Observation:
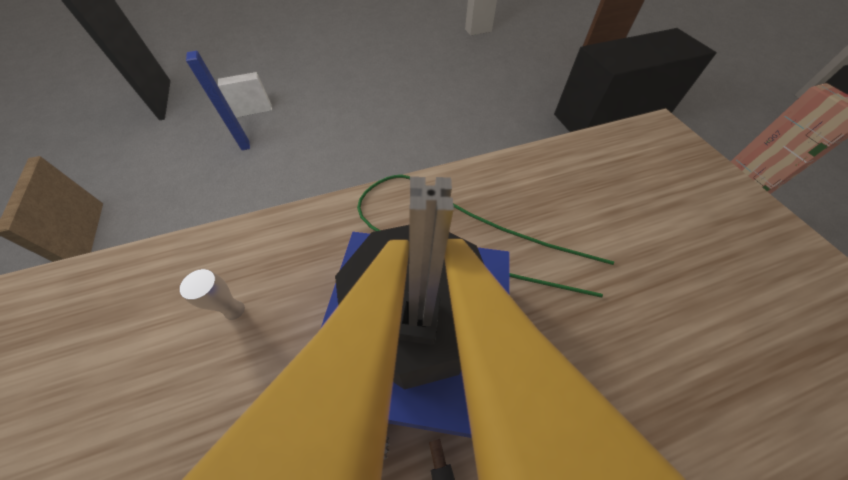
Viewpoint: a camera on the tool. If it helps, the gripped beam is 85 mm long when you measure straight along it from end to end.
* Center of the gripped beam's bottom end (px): [419, 315]
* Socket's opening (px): [415, 313]
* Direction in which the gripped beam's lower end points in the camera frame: [-0.04, 0.54, 0.84]
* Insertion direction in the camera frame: [0.00, 0.54, 0.84]
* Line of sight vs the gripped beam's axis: 19.2°
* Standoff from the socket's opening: 3.9 mm
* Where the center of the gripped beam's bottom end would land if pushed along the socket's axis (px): [419, 317]

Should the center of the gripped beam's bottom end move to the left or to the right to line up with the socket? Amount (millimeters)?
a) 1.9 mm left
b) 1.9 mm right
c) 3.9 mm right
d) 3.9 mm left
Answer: a

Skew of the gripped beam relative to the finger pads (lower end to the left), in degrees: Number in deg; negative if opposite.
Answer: 3.5

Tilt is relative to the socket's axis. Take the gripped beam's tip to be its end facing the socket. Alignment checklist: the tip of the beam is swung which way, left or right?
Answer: left

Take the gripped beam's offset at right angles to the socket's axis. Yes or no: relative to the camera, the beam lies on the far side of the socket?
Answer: No

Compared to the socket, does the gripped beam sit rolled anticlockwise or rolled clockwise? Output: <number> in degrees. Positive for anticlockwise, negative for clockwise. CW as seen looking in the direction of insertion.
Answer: 9.4

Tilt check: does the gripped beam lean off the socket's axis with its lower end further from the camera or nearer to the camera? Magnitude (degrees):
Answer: Further, 0.4°
